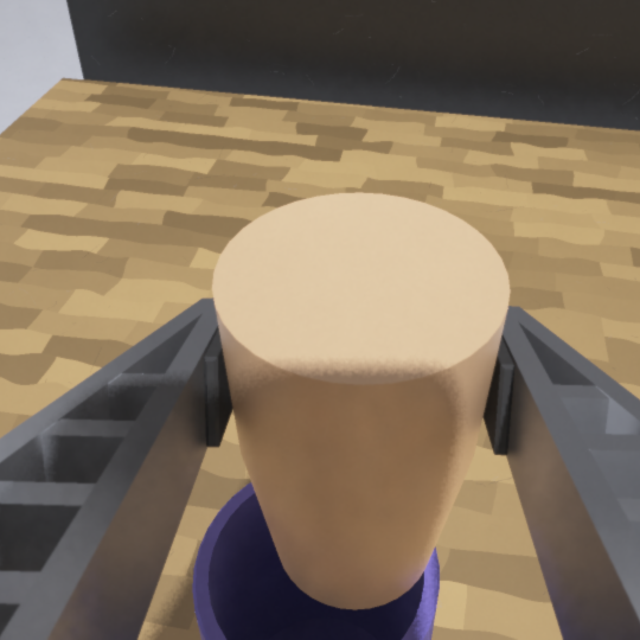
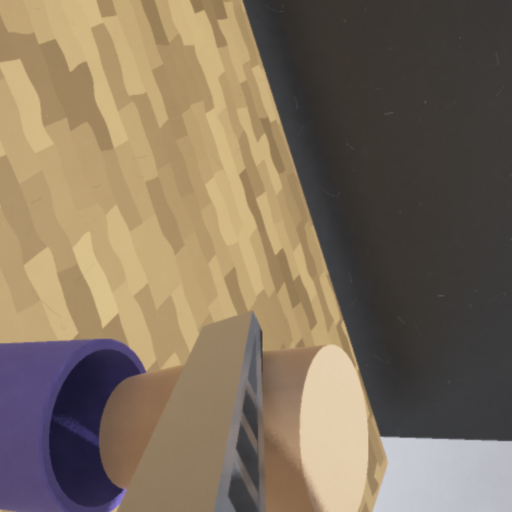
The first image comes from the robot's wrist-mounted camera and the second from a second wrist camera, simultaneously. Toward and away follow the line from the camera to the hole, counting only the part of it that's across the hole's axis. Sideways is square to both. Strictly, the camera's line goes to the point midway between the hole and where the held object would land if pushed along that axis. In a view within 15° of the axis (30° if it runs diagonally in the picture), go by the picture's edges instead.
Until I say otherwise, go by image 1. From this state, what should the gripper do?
Shift the gripped plug 5.0 mm left and 2.9 mm to the near side. Then slide it straight in.
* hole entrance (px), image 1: (317, 564)
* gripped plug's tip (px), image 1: (354, 530)
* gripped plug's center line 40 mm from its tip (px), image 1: (360, 309)
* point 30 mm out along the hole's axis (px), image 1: (313, 420)
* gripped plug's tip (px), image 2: (134, 430)
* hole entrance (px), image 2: (103, 424)
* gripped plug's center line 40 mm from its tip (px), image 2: (312, 433)
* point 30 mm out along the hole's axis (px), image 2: (230, 428)
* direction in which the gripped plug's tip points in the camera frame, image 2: [-0.87, 0.19, 0.45]
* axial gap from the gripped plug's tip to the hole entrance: 3.3 mm
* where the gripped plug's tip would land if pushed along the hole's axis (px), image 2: (122, 430)
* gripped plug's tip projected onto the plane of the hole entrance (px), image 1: (354, 544)

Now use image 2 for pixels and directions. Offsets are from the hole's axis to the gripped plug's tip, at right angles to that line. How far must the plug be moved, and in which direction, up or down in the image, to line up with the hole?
0.9 mm up

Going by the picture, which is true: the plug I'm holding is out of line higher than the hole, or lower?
lower
